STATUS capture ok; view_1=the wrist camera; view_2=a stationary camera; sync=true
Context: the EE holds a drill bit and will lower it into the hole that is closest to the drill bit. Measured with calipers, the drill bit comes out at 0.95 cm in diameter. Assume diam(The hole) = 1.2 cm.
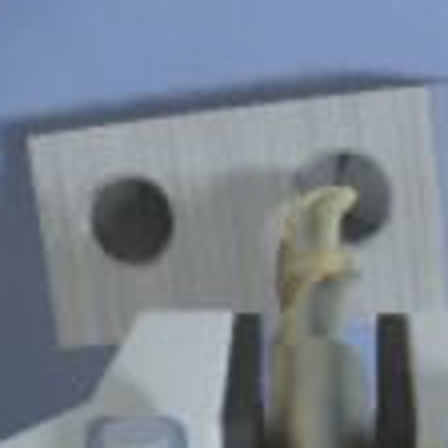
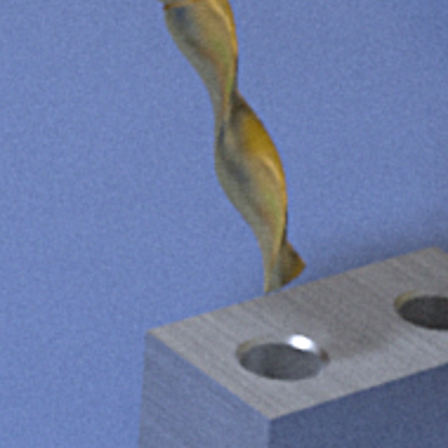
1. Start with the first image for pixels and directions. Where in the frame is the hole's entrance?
(342, 199)
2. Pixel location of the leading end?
(319, 207)
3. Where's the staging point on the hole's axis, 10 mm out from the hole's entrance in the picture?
(319, 207)
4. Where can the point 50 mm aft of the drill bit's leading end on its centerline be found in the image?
(319, 408)
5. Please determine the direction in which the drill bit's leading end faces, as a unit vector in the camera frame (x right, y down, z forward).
[0.01, -0.54, 0.84]
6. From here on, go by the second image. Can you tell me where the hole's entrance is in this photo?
(282, 357)
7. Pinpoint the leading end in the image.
(284, 277)
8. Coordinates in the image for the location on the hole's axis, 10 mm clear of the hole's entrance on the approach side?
(287, 296)
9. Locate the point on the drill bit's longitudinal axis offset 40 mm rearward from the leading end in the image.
(200, 23)
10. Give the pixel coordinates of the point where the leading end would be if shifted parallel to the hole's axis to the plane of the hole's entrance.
(277, 359)
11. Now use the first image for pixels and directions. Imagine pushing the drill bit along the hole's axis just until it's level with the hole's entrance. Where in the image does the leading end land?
(349, 196)
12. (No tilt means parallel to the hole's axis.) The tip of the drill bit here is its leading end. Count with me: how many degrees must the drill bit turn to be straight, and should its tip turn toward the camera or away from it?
10 degrees, toward the camera.
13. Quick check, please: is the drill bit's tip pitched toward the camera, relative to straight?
No
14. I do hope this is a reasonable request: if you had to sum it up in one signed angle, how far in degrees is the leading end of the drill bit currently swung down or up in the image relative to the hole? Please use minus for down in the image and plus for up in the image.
+20°
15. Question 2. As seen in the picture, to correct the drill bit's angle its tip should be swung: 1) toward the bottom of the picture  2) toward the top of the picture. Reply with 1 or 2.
1
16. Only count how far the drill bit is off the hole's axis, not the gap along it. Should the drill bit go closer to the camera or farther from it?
Farther
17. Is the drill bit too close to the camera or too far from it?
Too close
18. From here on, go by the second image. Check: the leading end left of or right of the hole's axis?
Left
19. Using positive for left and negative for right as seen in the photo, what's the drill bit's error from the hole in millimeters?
+1 mm
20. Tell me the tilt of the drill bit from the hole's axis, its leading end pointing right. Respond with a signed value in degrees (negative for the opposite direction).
+22
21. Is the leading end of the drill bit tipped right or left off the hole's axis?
Right
